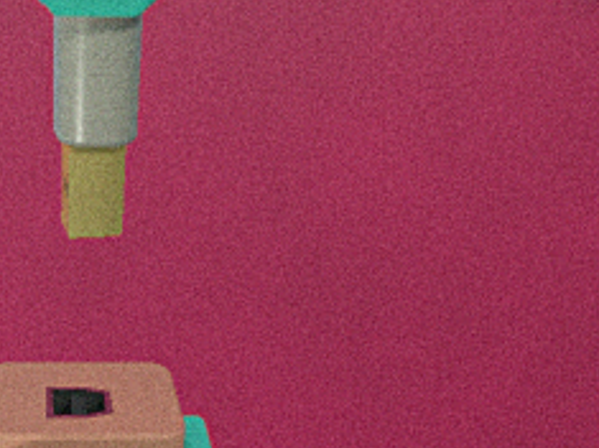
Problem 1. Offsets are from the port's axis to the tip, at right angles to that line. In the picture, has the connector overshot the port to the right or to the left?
It has overshot to the right.
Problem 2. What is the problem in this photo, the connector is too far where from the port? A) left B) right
B
